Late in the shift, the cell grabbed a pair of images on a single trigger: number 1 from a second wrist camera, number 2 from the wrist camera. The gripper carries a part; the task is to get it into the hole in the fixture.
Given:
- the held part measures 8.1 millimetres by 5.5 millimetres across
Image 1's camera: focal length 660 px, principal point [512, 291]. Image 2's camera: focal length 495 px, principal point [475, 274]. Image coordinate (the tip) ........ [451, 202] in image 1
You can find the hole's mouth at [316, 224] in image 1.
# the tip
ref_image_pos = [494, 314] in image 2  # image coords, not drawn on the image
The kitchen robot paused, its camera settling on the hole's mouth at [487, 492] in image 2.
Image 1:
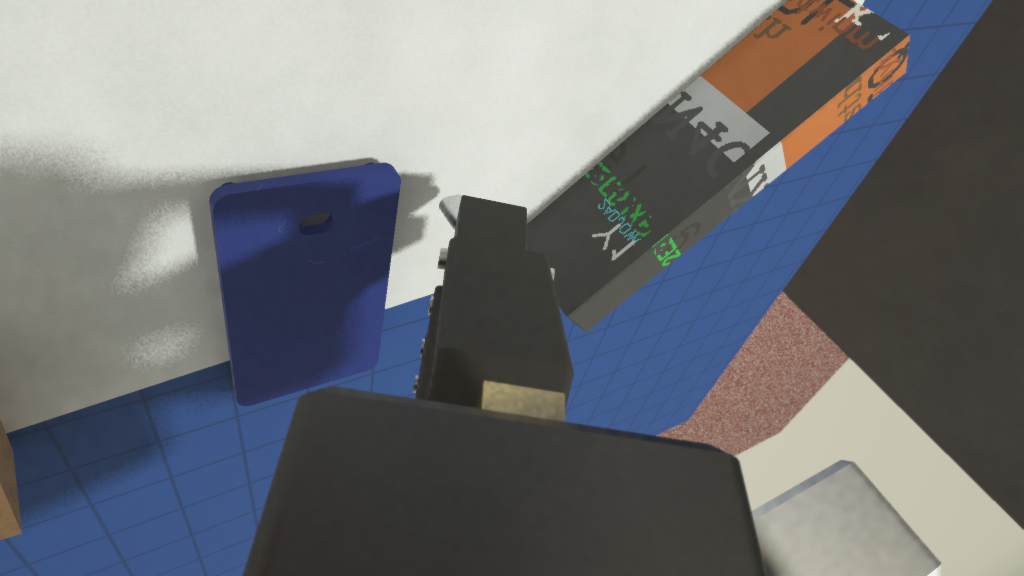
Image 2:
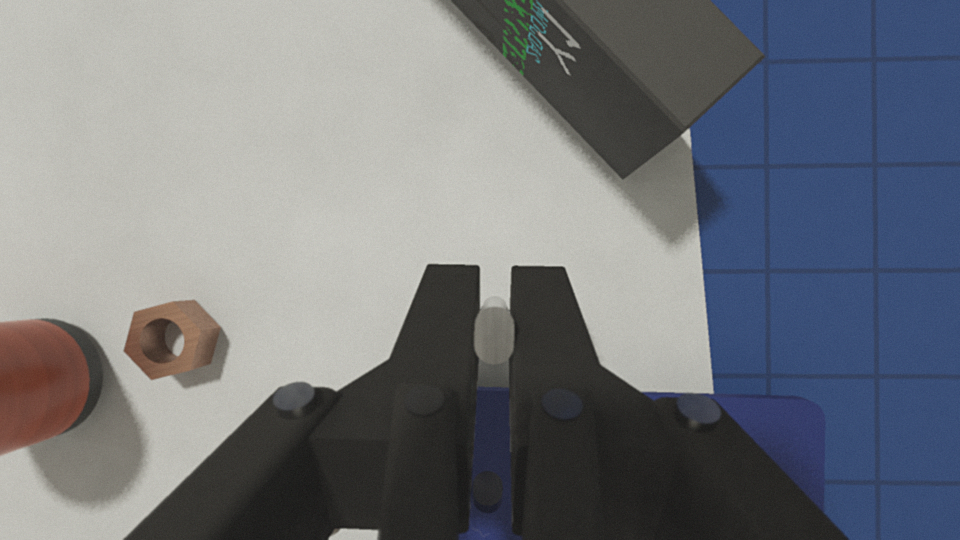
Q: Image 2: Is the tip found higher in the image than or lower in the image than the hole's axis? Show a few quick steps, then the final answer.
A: Tip at [494, 314], hole at [487, 492]
Gap along the axis ≈ 0.1 mm
Pushed straight in, it lands at [494, 314]
Its miss has a component of 177.8 px toward the top of the picture
Scale that way ≈ 4.57 px/mm
Offset = 177.8 / 4.57 = 38.9 mm
Answer: higher
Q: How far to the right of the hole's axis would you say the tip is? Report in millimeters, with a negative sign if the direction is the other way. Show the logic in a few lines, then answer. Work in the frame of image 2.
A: Tip at [494, 314], hole at [487, 492]
Gap along the axis ≈ 0.1 mm
Pushed straight in, it lands at [494, 314]
Its miss has a component of 7.1 px right
Scale that way ≈ 4.56 px/mm
Offset = 7.1 / 4.56 = 1.6 mm
Answer: 1.6
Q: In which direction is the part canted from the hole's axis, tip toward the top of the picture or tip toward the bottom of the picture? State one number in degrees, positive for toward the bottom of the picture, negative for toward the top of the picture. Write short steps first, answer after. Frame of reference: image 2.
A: Tip at [494, 314]
30 mm back along its center line: [494, 328]
If it were straight, that would be at [494, 328]
The difference has a component of 0.0 px toward the bottom of the picture
At about 6.31 px/mm, that's 0.0 / 6.31 = 0.0 mm
Its rear end leans asin(0.0 / 30) = 0° that way
Answer: 0
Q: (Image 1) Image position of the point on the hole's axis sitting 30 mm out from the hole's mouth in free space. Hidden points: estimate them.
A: [359, 307]
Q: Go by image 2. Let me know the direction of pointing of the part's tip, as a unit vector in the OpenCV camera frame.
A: [0.04, 0.01, 1.00]
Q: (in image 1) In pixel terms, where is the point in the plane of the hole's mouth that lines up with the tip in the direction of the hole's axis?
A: [451, 202]
